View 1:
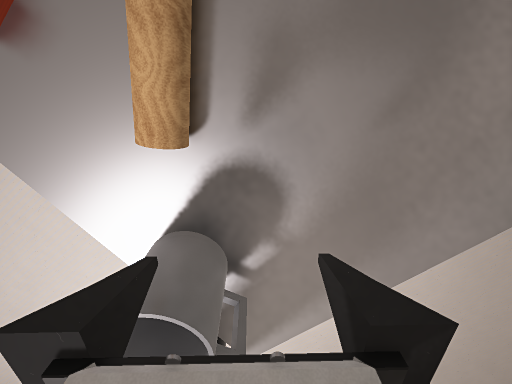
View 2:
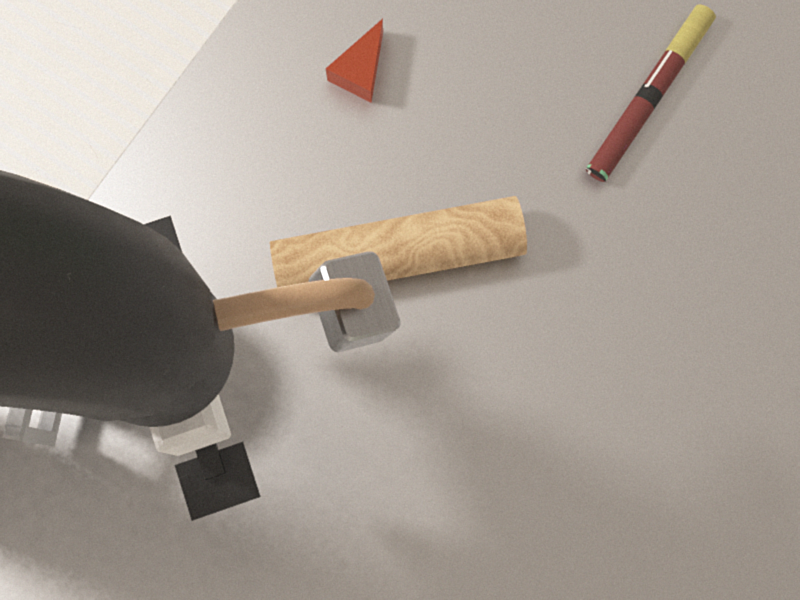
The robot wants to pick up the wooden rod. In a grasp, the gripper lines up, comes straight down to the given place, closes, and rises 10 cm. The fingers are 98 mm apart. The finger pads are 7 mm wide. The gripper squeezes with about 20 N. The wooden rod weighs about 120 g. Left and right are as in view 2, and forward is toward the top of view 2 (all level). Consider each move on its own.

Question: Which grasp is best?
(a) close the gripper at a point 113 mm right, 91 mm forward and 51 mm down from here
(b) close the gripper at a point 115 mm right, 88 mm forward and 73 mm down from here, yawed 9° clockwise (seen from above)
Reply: (b)
